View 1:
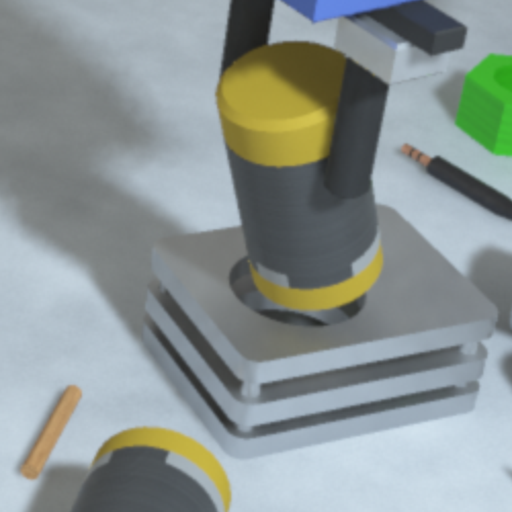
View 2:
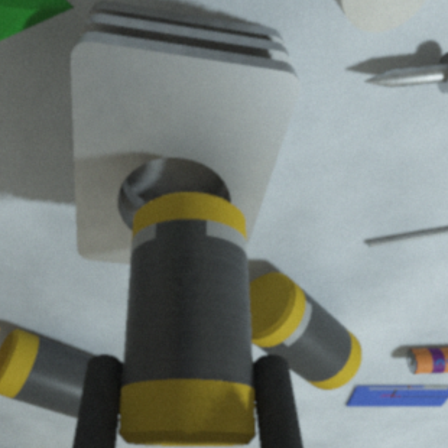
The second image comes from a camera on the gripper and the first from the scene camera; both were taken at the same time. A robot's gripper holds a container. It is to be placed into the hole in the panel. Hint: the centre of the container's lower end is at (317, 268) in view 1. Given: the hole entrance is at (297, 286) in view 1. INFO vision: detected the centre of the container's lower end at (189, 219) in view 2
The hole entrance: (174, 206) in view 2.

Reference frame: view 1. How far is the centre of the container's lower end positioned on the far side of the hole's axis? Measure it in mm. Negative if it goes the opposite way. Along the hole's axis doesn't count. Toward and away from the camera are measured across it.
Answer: -2.5
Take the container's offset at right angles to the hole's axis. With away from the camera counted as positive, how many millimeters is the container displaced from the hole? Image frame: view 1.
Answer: -2.5 mm
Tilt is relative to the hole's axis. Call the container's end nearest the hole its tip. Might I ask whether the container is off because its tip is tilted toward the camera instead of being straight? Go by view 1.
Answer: No
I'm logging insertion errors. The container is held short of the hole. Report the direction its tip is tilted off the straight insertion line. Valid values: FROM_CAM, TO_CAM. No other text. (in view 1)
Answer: FROM_CAM
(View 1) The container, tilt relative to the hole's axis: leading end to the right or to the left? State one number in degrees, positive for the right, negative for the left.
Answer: 14
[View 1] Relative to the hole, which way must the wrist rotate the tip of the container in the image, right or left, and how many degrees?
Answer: Left, 14 degrees
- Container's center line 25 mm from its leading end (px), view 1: (305, 200)
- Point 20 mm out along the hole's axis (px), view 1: (308, 224)
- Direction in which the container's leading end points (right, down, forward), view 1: [0.23, 0.74, 0.63]
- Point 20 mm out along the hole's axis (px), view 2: (173, 248)
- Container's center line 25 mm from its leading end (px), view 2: (188, 293)
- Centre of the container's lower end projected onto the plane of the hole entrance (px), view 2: (189, 202)
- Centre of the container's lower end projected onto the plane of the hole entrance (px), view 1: (312, 294)
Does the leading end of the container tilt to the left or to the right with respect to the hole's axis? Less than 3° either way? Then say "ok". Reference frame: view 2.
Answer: ok
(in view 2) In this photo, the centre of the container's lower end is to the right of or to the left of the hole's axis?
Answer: Right
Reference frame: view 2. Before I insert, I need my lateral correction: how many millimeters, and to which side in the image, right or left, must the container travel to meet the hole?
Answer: 4.9 mm, left
